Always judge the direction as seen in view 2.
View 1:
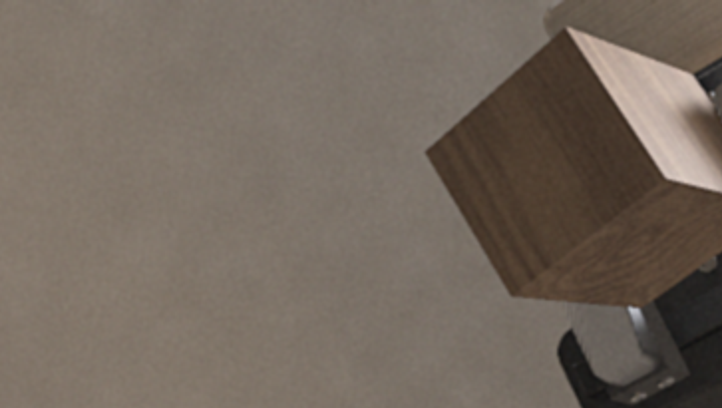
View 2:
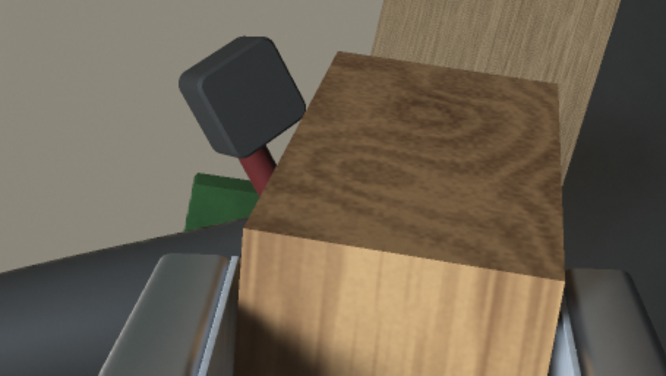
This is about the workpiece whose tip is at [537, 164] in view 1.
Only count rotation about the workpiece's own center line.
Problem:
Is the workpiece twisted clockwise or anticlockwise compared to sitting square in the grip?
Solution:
Clockwise
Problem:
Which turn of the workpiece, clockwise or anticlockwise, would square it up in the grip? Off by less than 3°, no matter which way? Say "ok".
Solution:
Anticlockwise
